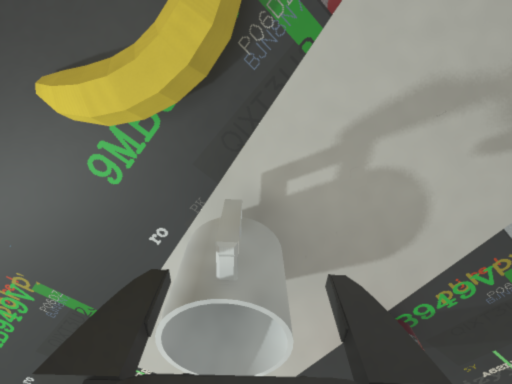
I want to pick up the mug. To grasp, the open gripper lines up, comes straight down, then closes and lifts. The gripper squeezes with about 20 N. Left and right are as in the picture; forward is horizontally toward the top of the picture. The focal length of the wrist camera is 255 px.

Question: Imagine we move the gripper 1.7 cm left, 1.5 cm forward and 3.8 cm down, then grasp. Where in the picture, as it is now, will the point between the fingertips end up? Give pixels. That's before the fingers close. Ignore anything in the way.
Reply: [222, 212]

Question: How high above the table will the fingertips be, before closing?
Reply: 4.0 cm

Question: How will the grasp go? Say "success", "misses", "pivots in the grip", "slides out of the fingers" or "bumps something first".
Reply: success

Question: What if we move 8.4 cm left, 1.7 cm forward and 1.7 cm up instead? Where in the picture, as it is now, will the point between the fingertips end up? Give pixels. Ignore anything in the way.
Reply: [48, 279]

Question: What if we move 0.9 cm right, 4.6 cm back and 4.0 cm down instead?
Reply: [263, 280]

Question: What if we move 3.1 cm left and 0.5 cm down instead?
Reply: [190, 270]

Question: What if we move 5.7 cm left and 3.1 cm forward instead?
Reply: [122, 229]

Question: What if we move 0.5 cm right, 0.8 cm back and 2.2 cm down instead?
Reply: [257, 259]

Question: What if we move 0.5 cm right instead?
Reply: [257, 277]
